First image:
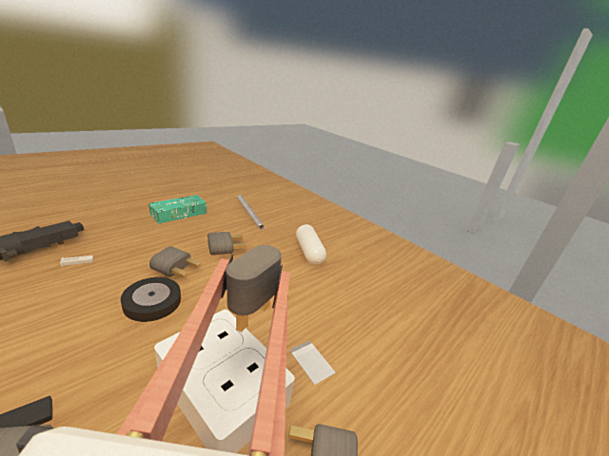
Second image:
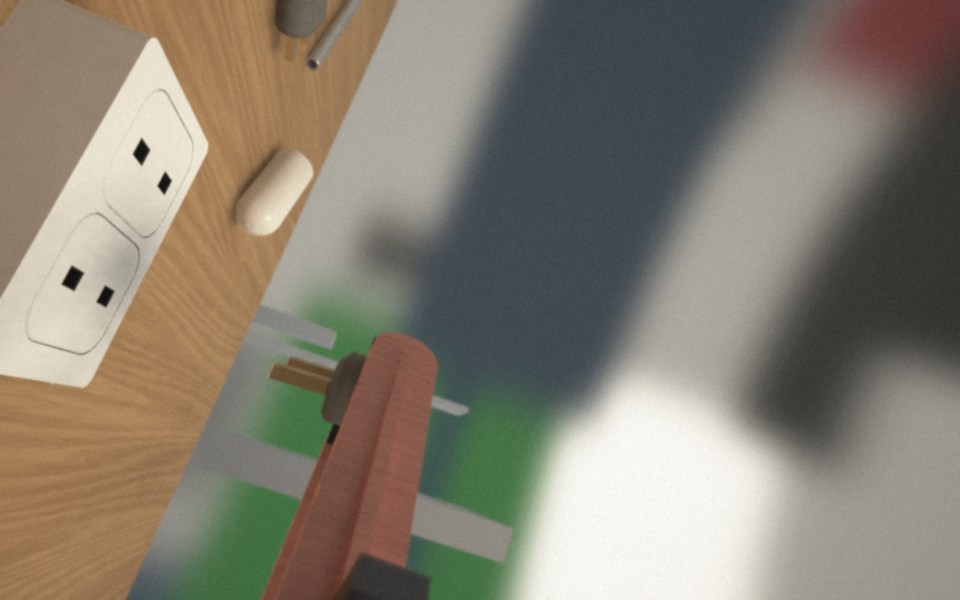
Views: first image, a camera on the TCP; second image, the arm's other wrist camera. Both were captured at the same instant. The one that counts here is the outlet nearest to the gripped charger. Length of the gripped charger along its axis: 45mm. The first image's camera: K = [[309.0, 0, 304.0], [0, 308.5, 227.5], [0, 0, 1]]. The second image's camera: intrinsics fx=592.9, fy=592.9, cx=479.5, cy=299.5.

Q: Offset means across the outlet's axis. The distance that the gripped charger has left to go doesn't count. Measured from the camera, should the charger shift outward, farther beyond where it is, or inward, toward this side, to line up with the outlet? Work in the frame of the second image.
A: Inward
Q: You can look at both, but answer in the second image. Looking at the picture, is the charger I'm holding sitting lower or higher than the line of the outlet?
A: lower
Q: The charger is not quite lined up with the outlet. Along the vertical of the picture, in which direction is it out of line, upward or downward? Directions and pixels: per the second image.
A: Downward
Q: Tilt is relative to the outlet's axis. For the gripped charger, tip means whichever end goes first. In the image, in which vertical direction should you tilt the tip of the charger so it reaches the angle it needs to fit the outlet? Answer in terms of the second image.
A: Up
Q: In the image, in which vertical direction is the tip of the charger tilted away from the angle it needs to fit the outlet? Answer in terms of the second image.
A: Down
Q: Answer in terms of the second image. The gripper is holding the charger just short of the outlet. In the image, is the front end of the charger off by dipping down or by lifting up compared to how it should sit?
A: down
